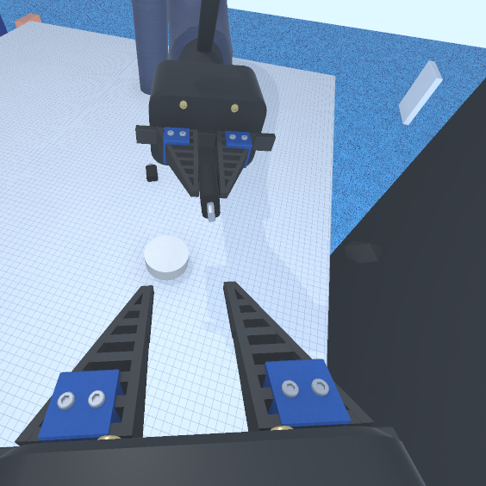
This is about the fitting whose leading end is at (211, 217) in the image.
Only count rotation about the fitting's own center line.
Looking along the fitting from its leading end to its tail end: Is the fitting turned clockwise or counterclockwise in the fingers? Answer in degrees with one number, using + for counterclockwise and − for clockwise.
12

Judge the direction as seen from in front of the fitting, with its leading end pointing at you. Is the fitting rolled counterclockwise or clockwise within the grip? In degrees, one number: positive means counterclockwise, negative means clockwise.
12

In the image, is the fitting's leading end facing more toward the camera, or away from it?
Toward

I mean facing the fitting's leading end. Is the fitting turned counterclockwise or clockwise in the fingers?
Counterclockwise
